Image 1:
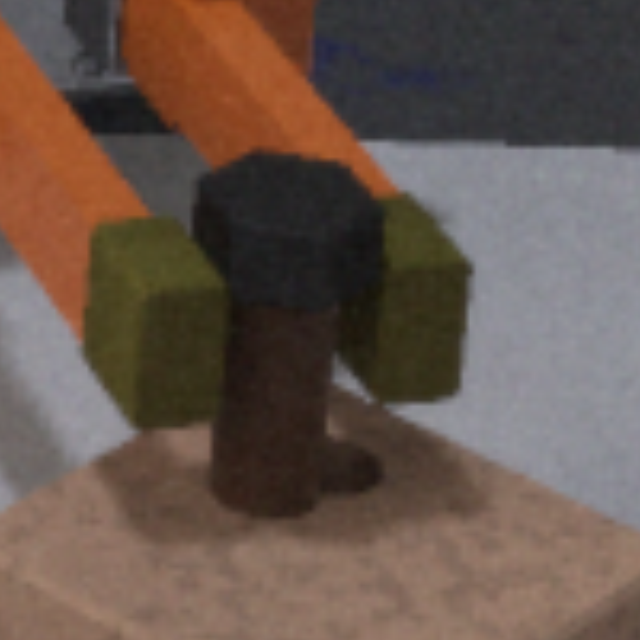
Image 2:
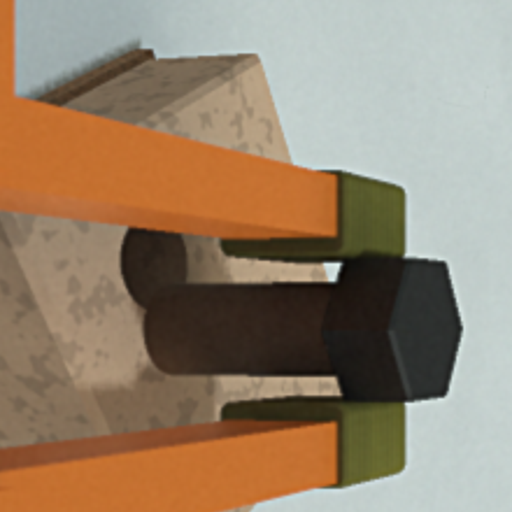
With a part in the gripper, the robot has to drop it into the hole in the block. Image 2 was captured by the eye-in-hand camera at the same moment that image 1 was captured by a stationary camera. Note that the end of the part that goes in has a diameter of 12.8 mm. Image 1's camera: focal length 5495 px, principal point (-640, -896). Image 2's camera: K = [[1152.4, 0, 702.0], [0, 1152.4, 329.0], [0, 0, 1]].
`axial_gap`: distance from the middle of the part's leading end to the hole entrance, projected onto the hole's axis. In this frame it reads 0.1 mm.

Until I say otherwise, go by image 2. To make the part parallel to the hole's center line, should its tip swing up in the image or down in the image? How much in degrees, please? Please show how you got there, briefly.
Tip at (175, 329)
30 mm back along its center line: (373, 329)
If it were straight, that would be at (373, 329)
The difference has a component of 0.0 px down in the image
At about 7.54 px/mm, that's 0.0 / 7.54 = 0.0 mm
Its rear end leans asin(0.0 / 30) = 0° that way
Answer: 0°
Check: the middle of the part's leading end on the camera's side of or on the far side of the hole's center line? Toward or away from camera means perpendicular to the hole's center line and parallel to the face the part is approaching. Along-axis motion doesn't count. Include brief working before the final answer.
Image 2: tip at (175, 329), hole at (155, 262)
Image 1: tip at (263, 489), hole at (323, 465)
Let g be the gap along the axis, d the offset away from image 2's camera, and s the offset downward in image 2
s ≈ 9.2 mm
In image 2 it looks 2.1 mm out along the axis: 0.79 g + 0.61 d - 0.02 s = 2.1
In image 1 it looks -3.6 mm out along the axis: 0.86 g - 0.45 d - 0.24 s = -3.6
Solving: g = 0.2 mm, d = 3.5 mm
Answer: far side
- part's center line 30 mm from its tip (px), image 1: (285, 256)
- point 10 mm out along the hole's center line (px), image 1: (331, 388)
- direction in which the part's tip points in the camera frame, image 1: [-0.03, 0.95, 0.30]
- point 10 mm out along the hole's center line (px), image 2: (220, 261)
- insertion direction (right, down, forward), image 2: [-0.98, 0.00, 0.22]
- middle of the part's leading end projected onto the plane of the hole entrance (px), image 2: (174, 329)
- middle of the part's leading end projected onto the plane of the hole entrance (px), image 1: (263, 491)
